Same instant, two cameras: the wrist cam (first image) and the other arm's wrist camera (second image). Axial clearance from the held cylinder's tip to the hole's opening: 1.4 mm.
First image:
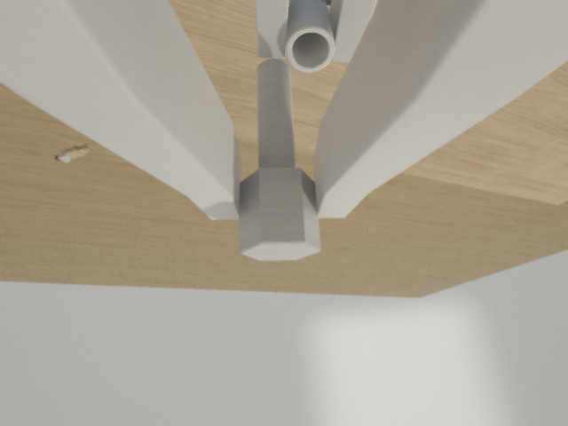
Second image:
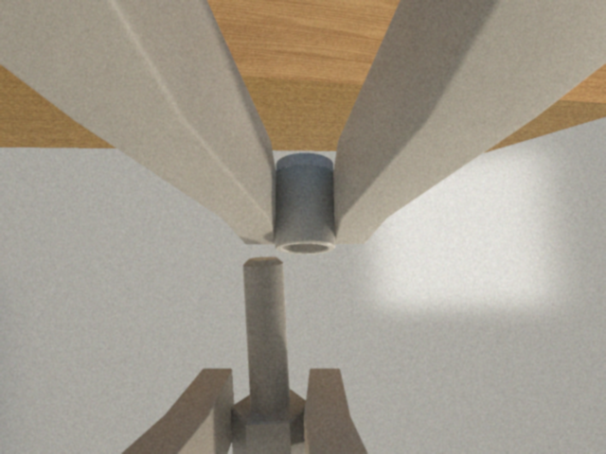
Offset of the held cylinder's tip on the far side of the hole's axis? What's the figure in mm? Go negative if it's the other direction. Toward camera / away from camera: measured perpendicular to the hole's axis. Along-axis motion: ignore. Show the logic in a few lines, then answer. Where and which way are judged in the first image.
The first image: leading end at [273, 67], hole at [310, 50]
The second image: leading end at [262, 258], hole at [305, 248]
Let g be the gap along the axis, d the offset away from the first image's camera, and s the offset to the right in the first image
s ≈ -12.5 mm
In the first image it looks 3.2 mm out along the axis: 0.51 g + 0.86 d + 0.08 s = 3.2
In the second image it looks 2.6 mm out along the axis: 0.98 g + 0.21 d - 0.03 s = 2.6
Solving: g = 1.4 mm, d = 4.1 mm
Answer: 4.1

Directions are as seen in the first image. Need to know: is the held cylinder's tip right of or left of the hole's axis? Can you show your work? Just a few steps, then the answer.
Leading end at [273, 67], hole at [310, 50]
Gap along the axis ≈ 1.4 mm
Pushed straight in, it lands at [273, 64]
Its miss has a component of 37.8 px left
Scale that way ≈ 3.03 px/mm
Offset = 37.8 / 3.03 = 12.5 mm
Answer: Left

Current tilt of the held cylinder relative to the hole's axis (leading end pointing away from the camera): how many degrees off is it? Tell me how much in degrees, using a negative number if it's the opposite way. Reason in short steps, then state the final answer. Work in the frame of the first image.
Leading end at [273, 67]
50 mm back along its center line: [278, 207]
If it were straight, that would be at [274, 178]
The difference has a component of 37.0 px away from the camera
At about 2.38 px/mm, that's 37.0 / 2.38 = 15.5 mm
Its rear end leans asin(15.5 / 50) = 18° that way, so its leading end points toward the camera
Answer: -18
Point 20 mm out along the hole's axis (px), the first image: [314, 87]
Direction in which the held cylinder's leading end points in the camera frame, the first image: [-0.04, -0.94, 0.33]
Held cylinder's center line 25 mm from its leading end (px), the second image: [267, 346]
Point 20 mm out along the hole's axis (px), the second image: [305, 325]
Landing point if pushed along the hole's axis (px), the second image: [262, 253]
